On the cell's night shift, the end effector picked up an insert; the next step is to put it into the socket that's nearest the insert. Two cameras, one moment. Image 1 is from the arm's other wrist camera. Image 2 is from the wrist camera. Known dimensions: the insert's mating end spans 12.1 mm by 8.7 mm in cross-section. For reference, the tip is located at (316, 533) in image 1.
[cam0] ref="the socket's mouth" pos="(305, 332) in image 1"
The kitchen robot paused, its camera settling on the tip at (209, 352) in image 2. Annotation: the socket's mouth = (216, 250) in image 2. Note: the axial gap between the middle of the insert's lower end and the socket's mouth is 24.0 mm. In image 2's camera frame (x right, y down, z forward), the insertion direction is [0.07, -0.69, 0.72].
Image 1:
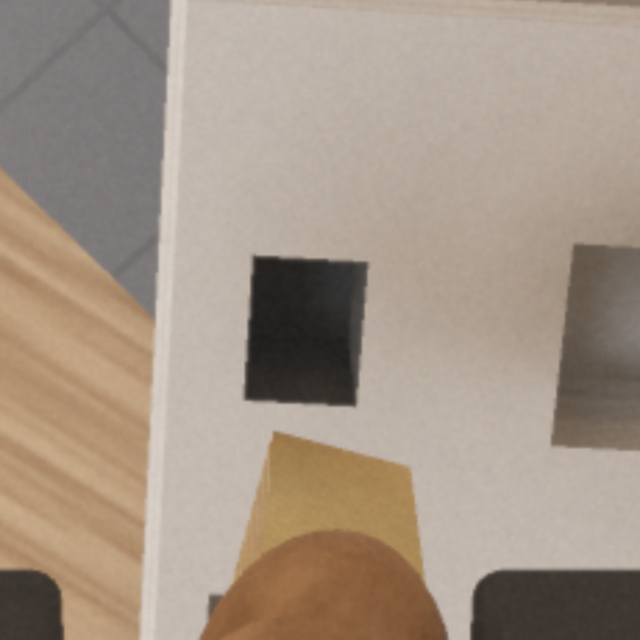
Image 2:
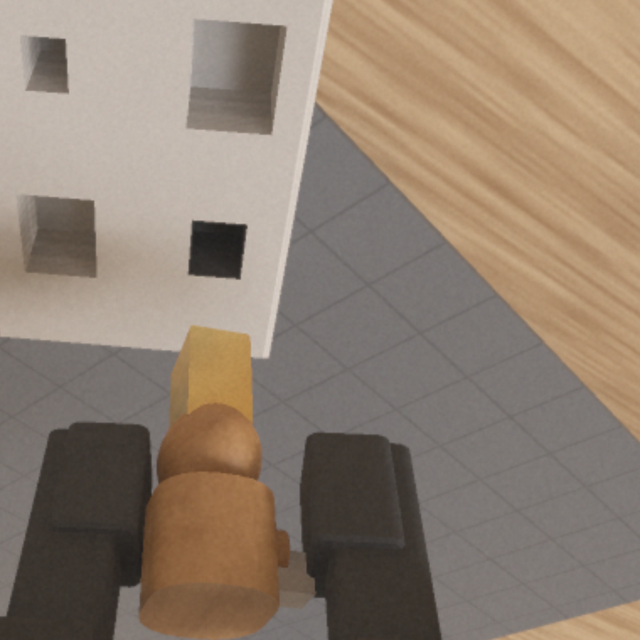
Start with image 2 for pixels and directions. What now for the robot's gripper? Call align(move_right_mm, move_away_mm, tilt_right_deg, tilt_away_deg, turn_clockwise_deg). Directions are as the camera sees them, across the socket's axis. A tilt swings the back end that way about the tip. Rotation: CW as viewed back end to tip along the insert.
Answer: align(0.2, 1.6, -2, -5, -11)

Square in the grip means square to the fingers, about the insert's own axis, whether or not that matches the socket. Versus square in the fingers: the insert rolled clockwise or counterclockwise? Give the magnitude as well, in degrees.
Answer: clockwise, 14.6 degrees
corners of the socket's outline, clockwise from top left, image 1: (252, 255), (368, 261), (356, 407), (243, 400)
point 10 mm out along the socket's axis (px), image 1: (308, 396)
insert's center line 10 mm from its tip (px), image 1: (315, 626)
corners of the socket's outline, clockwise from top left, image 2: (191, 220), (247, 224), (240, 279), (187, 275)
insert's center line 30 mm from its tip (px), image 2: (207, 551)
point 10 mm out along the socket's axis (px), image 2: (214, 292)
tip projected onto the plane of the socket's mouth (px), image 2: (216, 243)
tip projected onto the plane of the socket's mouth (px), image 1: (306, 350)

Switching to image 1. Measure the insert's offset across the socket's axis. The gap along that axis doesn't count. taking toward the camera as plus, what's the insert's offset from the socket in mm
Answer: -1.6 mm

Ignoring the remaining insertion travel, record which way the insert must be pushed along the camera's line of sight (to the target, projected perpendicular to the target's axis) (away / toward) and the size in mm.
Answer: Toward, 1.6 mm
